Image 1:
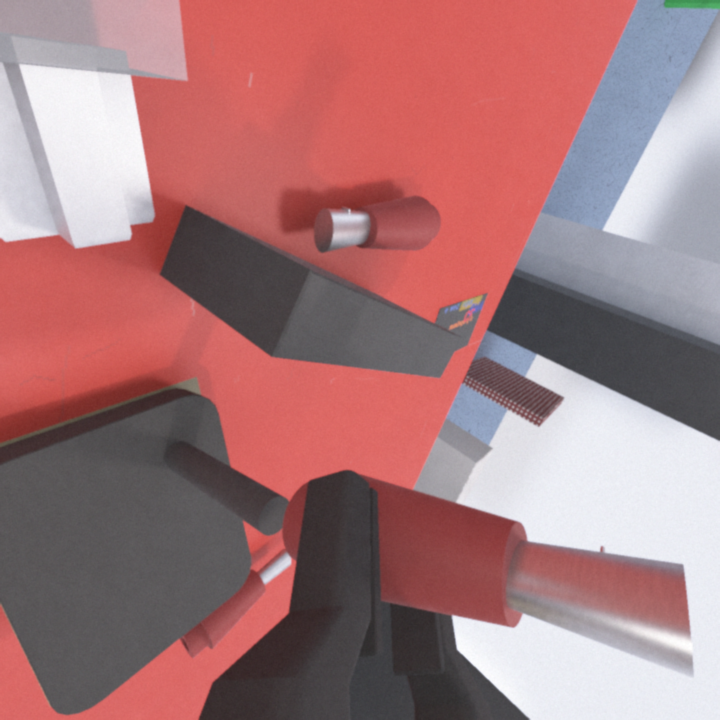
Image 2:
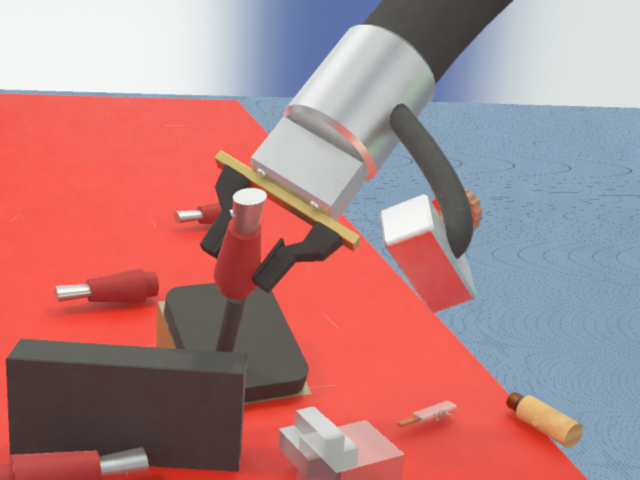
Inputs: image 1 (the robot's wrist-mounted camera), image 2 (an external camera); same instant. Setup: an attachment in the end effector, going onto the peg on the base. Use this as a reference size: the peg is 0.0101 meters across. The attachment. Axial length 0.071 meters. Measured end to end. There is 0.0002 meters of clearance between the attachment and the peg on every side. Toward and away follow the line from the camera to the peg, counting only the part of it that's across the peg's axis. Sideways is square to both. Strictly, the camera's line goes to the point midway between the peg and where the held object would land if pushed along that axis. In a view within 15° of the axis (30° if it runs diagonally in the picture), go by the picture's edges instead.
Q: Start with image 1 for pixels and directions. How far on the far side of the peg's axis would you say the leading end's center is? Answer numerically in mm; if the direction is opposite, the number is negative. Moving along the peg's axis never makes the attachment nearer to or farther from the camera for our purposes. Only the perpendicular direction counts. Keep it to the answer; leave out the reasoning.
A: 0.5

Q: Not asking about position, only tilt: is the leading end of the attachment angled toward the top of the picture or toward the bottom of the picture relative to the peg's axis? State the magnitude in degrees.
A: 11° down

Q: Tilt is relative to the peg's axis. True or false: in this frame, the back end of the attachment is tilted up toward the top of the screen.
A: True

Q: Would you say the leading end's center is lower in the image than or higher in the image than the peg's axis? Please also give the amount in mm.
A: 3.4 mm higher
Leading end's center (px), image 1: (310, 519)
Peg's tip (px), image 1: (275, 515)
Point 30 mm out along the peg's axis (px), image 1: (364, 571)
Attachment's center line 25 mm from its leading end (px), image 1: (399, 542)
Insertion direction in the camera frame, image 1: [-0.75, -0.13, 0.65]
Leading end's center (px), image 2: (235, 286)
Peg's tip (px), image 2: (236, 297)
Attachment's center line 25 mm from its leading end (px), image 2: (240, 256)
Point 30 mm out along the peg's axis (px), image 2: (246, 256)
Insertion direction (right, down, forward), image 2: [-0.22, 0.75, 0.62]
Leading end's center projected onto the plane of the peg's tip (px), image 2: (232, 300)
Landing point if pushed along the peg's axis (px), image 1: (283, 504)

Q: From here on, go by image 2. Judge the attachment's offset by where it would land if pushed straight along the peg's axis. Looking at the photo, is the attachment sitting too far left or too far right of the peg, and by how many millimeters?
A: Too far left, 2.1 mm
